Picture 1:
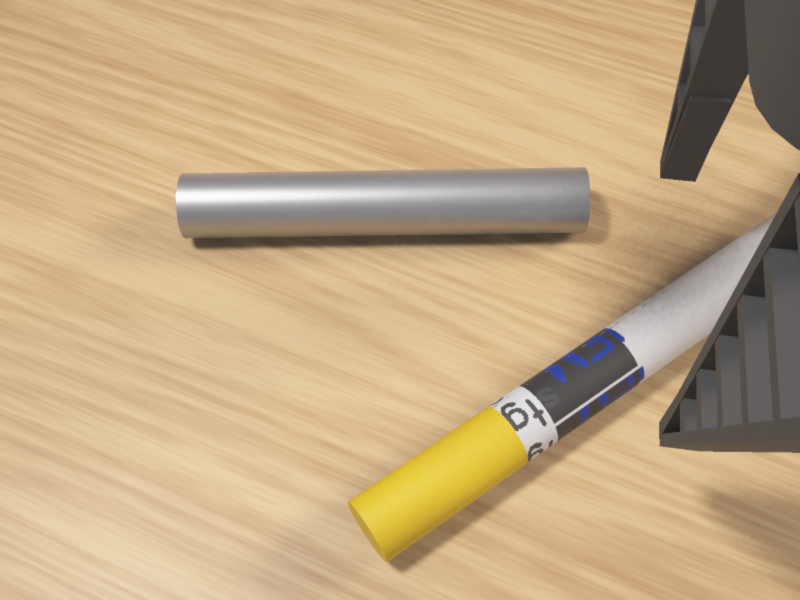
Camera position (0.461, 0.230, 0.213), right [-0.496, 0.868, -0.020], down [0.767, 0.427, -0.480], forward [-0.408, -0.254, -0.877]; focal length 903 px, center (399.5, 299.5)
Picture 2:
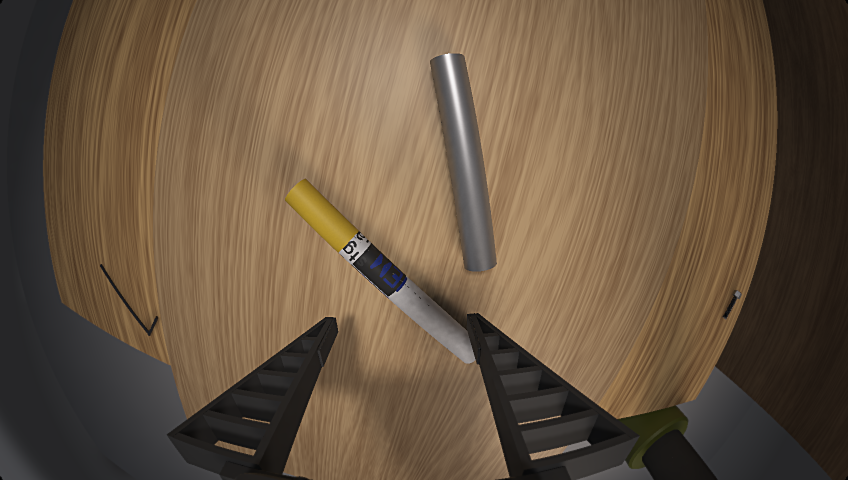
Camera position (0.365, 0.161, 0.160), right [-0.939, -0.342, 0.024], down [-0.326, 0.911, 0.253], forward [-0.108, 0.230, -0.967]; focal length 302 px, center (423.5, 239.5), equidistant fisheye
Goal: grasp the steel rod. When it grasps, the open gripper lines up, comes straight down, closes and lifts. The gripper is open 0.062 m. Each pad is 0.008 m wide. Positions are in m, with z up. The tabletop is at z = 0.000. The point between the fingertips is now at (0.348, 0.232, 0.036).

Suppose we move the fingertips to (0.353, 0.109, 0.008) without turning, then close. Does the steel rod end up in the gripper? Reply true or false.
true

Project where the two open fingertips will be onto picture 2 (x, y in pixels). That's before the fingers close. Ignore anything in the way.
(413, 78) and (532, 82)

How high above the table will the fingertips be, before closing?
0.008 m
